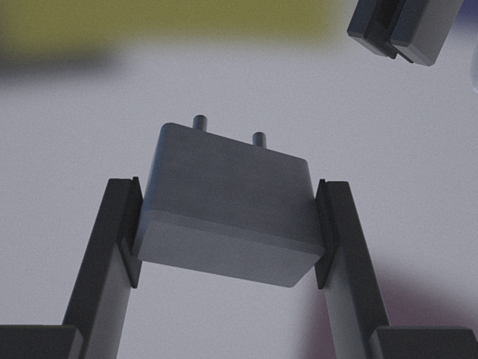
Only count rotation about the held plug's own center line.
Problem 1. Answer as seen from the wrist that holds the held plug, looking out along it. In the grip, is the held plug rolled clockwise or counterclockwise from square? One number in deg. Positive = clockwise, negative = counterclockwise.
19
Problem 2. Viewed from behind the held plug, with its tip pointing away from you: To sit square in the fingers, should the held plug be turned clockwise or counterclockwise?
counterclockwise
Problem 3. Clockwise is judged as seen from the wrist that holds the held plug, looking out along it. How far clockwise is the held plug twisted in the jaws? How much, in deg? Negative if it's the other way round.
19
